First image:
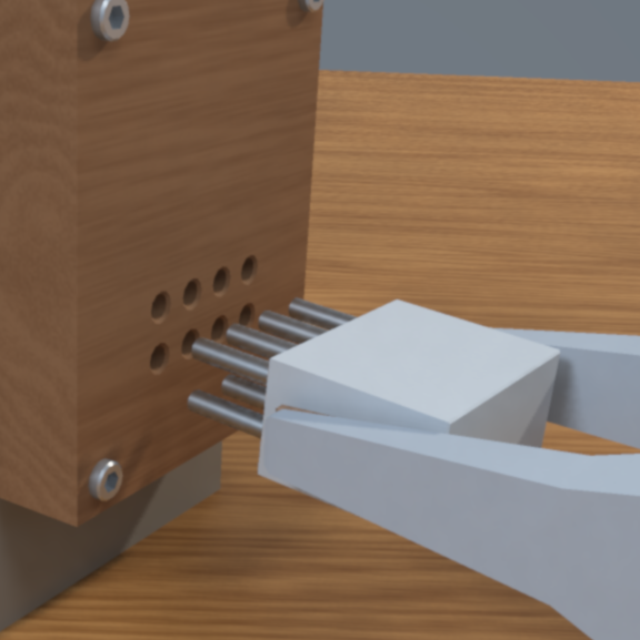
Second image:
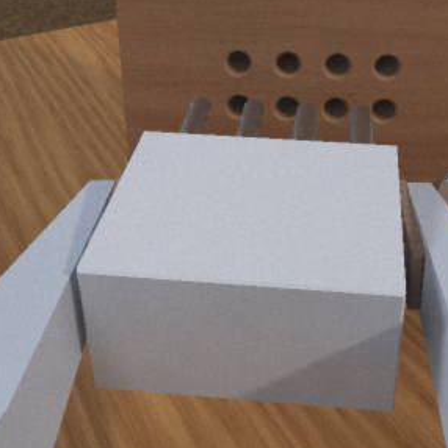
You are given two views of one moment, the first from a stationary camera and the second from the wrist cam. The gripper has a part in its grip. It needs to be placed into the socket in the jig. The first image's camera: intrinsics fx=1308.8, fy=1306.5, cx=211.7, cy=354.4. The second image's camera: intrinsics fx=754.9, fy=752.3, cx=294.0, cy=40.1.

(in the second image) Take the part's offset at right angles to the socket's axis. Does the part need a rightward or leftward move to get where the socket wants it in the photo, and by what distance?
Rightward, 5 mm
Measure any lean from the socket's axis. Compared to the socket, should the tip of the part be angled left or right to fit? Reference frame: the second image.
Left.
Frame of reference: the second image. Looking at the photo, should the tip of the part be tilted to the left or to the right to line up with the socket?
To the left.
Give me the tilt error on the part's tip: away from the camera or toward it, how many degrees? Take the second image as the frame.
Toward the camera, 3.0°
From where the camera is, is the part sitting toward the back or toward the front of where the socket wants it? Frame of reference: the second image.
back
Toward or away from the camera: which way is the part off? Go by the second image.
Away from the camera
